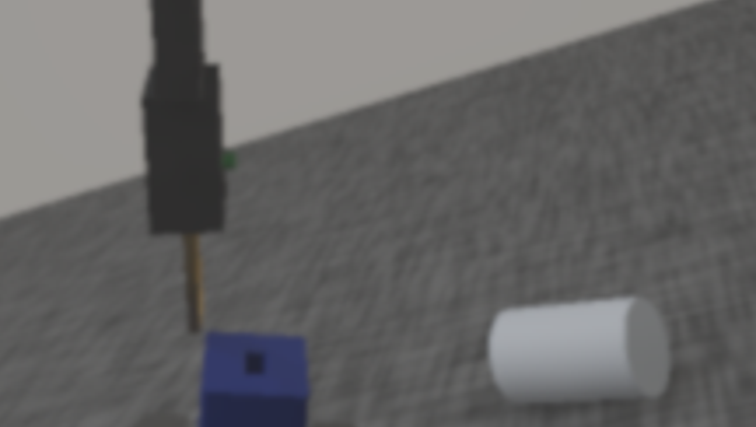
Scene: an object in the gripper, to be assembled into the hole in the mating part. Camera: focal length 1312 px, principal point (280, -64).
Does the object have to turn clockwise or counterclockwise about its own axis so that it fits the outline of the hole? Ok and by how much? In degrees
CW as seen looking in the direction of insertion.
Can't tell exactly from this view: somewhere between 9° clockwise and 29° counterclockwise. I'd look again from closer, or from another side.
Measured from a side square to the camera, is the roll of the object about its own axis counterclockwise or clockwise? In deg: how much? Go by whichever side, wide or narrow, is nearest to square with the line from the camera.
Unclear from this view: probably between 30° clockwise and 8° counterclockwise. A closer look or another angle would help.
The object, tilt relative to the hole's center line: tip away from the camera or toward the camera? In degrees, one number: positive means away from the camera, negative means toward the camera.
6
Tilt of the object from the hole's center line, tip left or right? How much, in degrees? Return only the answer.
6° right
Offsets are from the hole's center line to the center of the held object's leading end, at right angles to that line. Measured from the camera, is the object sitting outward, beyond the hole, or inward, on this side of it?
Outward
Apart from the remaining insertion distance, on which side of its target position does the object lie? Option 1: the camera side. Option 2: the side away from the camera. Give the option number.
2
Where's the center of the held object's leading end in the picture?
(196, 323)
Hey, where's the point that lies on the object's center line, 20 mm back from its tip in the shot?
(186, 167)
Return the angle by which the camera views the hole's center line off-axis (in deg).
65
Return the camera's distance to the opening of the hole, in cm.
15.6 cm
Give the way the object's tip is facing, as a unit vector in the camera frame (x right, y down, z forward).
[0.04, 0.97, 0.22]
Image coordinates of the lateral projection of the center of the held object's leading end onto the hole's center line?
(255, 358)
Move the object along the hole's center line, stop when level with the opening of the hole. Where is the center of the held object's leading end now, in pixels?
(195, 327)
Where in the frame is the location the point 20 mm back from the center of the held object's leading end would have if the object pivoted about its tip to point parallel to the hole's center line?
(205, 161)
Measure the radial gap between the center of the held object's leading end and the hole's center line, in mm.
11
